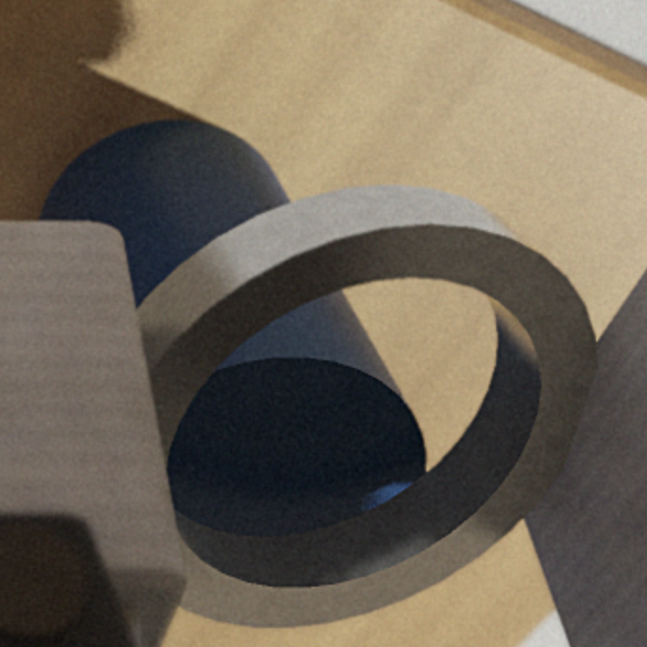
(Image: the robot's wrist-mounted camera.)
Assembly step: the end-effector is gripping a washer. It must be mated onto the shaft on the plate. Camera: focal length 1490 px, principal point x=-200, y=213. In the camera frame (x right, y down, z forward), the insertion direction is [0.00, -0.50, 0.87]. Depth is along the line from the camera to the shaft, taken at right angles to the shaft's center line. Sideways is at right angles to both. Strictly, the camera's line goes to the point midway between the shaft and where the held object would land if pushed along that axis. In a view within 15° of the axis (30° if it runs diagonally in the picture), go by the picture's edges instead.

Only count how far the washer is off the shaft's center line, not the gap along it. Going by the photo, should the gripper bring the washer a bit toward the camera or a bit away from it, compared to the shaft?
A bit away from the camera, 7.6 mm.
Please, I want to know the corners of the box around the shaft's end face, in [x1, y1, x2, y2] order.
[107, 357, 426, 602]
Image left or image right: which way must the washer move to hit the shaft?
Image left
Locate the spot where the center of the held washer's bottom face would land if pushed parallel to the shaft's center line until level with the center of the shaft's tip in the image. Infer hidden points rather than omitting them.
x=301, y=360
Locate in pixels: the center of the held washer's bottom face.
x=318, y=394
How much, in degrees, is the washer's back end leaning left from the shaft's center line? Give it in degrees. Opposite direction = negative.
-8
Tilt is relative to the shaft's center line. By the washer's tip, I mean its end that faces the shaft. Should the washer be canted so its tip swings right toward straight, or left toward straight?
Right
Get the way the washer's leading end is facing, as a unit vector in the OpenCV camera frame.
[-0.15, -0.50, 0.85]
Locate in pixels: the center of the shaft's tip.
x=265, y=486
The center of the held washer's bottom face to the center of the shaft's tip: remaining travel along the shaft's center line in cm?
0.31 cm
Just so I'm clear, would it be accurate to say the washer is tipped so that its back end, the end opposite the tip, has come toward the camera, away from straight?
No
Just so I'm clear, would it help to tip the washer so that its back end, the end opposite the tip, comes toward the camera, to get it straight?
Yes
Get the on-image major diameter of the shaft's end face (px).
324 px
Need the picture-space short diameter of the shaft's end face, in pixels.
237 px
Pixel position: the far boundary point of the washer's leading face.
x=378, y=544
